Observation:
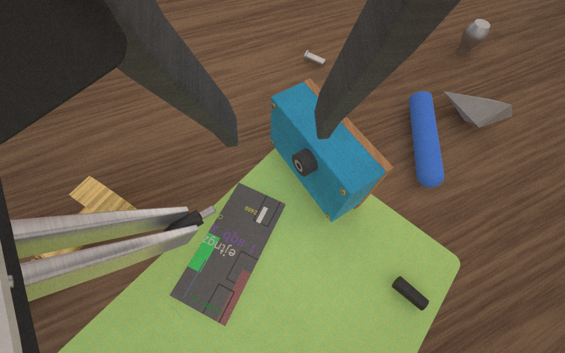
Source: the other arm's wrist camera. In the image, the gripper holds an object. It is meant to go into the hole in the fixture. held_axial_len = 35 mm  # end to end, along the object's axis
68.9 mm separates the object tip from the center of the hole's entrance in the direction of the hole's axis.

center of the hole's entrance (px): (298, 165)
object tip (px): (214, 208)
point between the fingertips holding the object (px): (188, 224)
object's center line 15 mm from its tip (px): (194, 219)
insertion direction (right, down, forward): [0.83, -0.47, 0.30]
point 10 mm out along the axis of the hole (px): (287, 171)
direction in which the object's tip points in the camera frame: [0.83, -0.47, 0.30]
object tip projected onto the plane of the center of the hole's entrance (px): (296, 162)
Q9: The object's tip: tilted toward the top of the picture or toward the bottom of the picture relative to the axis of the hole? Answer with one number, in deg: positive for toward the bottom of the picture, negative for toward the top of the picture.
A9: 0.0
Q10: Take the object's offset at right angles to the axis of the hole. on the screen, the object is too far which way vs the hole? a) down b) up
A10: b
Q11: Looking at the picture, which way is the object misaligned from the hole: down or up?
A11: Up
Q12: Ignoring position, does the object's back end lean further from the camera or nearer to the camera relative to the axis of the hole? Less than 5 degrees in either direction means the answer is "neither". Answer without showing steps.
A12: neither
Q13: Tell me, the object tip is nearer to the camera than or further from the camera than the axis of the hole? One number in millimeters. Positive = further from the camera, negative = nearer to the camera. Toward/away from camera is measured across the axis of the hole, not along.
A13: +1.6
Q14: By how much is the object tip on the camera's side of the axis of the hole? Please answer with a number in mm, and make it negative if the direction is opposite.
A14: -1.6
